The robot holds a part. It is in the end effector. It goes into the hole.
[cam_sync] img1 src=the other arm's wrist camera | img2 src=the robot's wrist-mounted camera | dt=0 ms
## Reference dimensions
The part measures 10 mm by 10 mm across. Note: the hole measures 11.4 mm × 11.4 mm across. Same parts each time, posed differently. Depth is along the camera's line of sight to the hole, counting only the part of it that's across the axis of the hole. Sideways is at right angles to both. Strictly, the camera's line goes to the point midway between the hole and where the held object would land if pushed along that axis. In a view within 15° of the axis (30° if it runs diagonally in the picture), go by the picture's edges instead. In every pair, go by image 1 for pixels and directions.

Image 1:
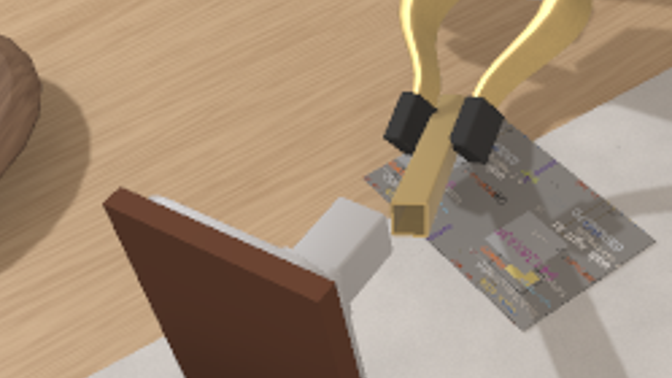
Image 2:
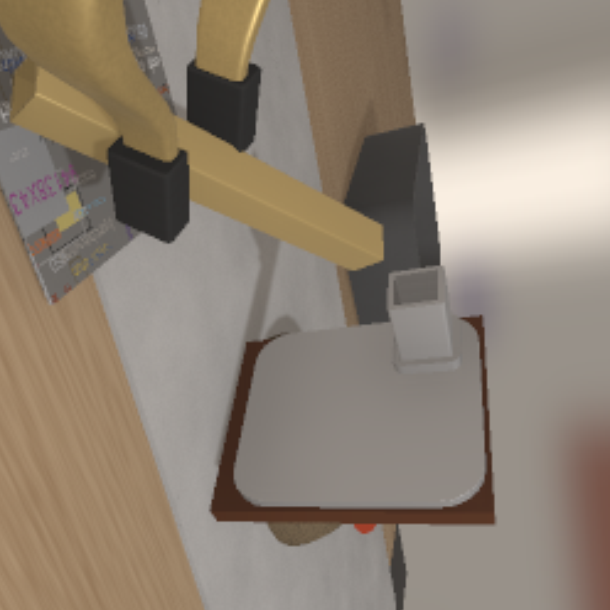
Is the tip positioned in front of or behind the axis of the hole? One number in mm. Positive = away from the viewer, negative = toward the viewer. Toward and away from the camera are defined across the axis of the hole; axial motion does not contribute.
7
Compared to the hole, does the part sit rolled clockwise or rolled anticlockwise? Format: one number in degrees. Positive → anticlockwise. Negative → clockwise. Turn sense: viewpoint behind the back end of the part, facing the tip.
-4.6
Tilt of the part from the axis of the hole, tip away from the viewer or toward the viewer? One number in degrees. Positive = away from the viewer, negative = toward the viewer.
-34.4
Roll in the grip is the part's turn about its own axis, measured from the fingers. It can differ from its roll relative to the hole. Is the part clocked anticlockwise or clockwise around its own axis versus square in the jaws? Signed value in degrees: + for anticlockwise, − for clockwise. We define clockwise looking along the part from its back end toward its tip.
9.0
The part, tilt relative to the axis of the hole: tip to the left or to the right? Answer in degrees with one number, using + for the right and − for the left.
6.8
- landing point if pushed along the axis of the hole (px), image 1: (379, 255)
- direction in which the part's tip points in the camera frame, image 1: [-0.11, 0.41, -0.91]

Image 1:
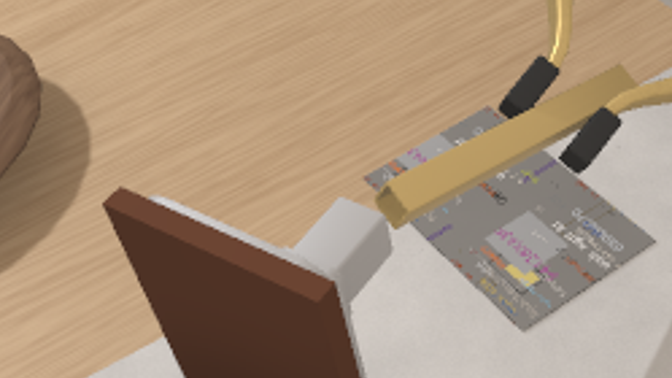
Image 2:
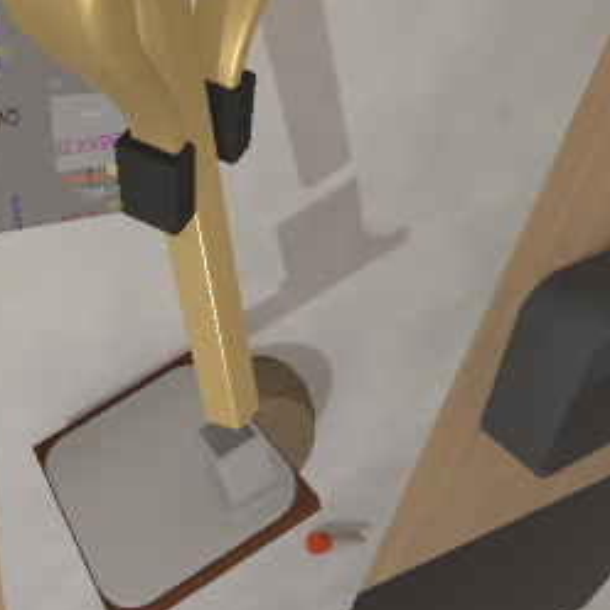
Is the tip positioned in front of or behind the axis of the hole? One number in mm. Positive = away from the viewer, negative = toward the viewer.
-3
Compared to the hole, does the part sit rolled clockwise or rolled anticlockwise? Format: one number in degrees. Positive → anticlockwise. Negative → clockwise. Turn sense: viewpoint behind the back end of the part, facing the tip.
29.6
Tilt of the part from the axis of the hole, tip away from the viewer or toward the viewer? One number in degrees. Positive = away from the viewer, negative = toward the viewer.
-4.6
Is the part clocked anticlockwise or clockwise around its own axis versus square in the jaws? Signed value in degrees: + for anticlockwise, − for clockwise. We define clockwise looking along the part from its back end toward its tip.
0.9
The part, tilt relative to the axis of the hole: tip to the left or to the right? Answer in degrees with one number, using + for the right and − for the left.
-17.8
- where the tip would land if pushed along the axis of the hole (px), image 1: (375, 224)
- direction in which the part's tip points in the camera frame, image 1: [-0.69, 0.40, -0.60]

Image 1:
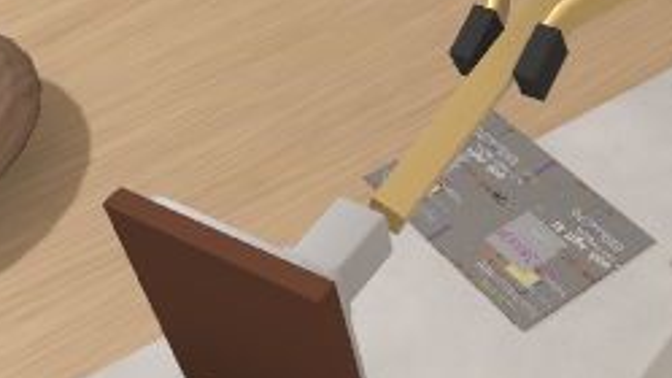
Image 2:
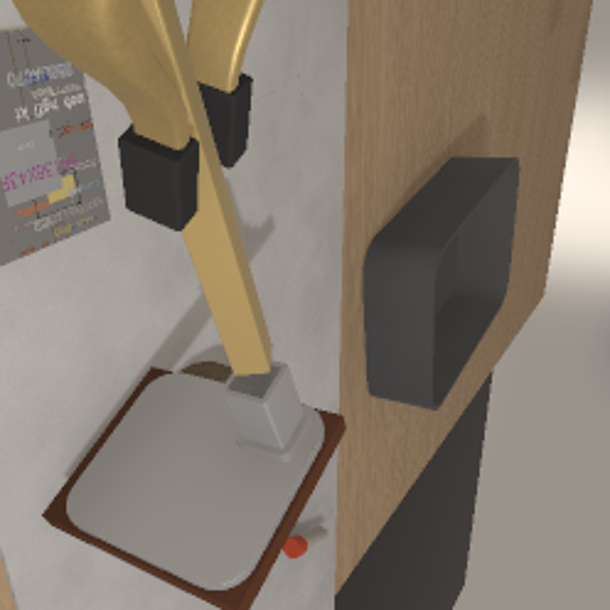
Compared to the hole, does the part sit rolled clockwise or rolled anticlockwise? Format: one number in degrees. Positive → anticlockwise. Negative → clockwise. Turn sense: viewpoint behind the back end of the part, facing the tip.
24.3
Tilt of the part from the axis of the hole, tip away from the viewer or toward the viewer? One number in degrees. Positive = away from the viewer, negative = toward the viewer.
2.9
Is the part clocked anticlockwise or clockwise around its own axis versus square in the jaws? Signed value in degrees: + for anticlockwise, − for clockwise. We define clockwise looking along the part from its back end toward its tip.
24.3
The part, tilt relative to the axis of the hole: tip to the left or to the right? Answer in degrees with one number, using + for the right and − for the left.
2.6
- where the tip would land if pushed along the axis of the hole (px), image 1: (374, 228)
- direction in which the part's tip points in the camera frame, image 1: [-0.50, 0.71, -0.50]

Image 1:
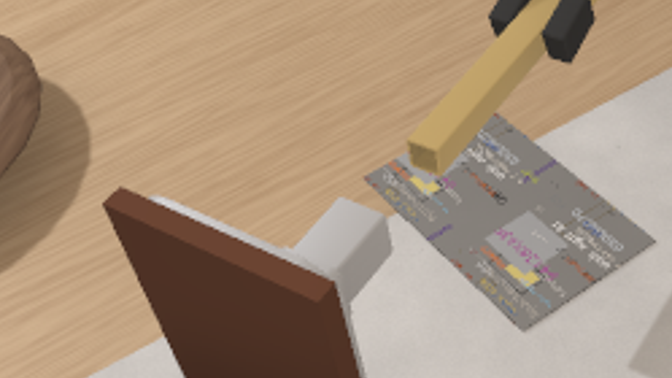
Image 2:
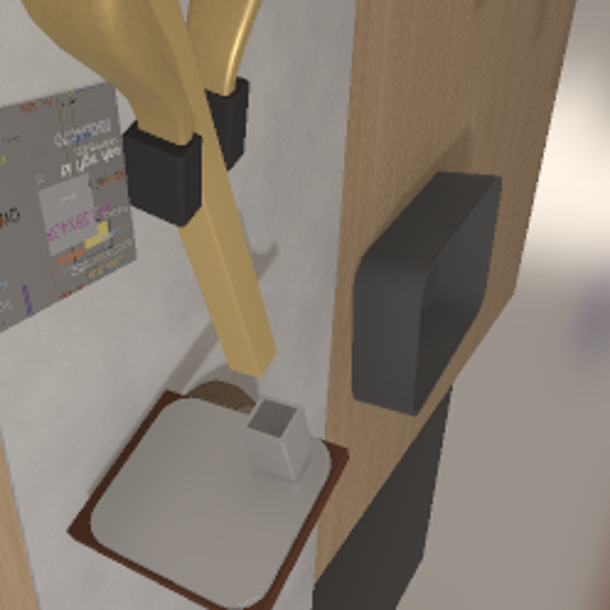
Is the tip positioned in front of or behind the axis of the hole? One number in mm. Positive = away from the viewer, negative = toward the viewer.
0
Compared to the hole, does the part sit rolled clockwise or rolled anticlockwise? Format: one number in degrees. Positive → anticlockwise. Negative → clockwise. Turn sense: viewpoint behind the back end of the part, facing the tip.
0.0
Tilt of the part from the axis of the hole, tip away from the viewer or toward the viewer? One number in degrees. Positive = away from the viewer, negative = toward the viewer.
0.0
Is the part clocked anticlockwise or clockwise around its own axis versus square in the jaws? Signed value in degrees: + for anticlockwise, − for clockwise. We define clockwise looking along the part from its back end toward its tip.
0.0
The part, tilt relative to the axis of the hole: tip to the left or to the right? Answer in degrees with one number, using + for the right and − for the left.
0.0
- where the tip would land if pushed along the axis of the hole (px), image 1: (366, 224)
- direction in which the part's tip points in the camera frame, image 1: [-0.51, 0.66, -0.54]

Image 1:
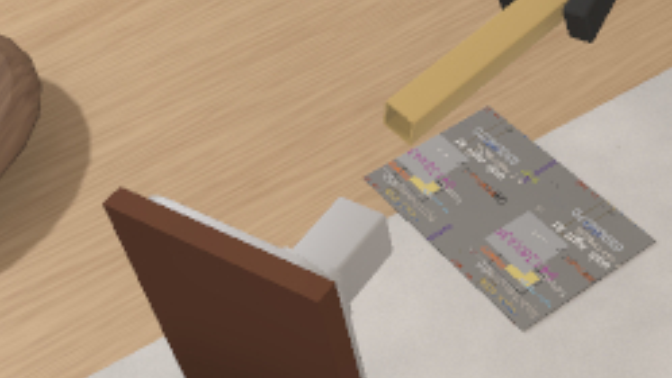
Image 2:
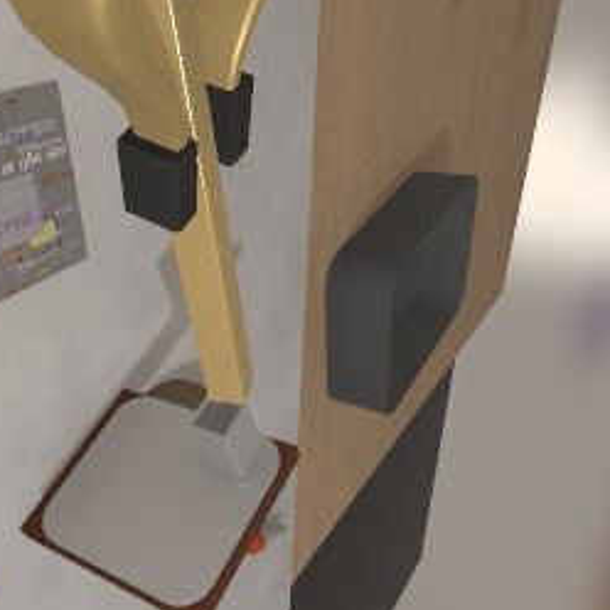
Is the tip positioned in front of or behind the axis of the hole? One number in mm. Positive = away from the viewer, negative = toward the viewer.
-9
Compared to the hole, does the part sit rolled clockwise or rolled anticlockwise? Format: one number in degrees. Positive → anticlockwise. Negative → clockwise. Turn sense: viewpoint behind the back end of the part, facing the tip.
16.2
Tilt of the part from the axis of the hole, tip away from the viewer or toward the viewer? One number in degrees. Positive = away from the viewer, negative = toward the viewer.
6.0
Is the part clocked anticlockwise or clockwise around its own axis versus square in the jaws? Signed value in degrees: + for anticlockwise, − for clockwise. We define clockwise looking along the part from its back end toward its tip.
16.2
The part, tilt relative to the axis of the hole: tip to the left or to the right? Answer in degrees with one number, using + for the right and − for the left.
-8.1
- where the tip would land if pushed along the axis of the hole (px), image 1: (345, 181)
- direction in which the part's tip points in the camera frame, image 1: [-0.65, 0.60, -0.46]
